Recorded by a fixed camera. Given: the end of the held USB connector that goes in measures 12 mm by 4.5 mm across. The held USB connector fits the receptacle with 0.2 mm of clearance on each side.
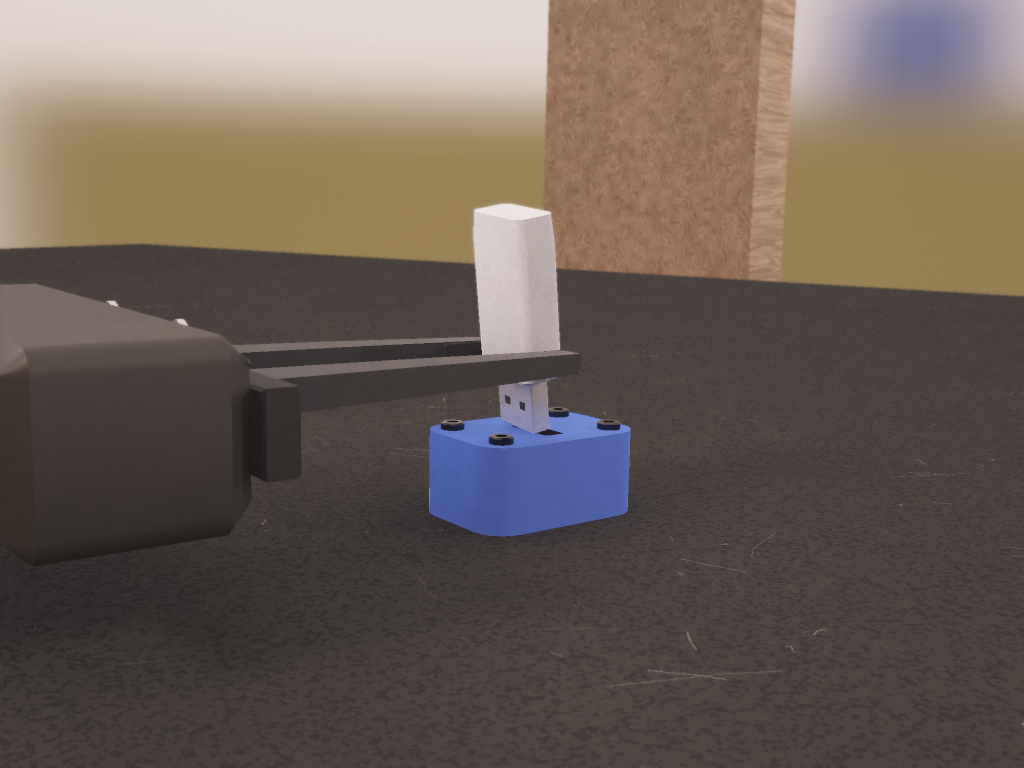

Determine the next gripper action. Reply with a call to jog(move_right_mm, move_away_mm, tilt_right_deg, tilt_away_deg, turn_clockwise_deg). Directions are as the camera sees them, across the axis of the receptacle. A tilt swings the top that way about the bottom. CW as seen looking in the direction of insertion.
jog(2.7, 0.2, 4, 11, -1)
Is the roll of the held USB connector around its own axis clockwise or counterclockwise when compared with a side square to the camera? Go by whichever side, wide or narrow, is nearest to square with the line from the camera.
counterclockwise
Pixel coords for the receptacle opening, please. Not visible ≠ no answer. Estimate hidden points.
x=537, y=429
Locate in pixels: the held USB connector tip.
x=524, y=424
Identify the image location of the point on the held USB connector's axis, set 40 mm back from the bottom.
x=513, y=244
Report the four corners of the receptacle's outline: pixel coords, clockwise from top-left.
x=510, y=426, x=528, y=423, x=564, y=433, x=546, y=435
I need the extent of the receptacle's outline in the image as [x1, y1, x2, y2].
[510, 423, 564, 435]
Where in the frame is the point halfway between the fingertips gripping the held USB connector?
x=537, y=353
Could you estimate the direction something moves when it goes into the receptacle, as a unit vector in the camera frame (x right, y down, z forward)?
[-0.02, 0.99, 0.16]
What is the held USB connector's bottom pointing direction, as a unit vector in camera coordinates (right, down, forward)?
[0.06, 0.94, 0.34]
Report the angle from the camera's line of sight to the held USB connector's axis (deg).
68.3°
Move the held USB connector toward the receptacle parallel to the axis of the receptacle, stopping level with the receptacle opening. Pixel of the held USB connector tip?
x=524, y=429
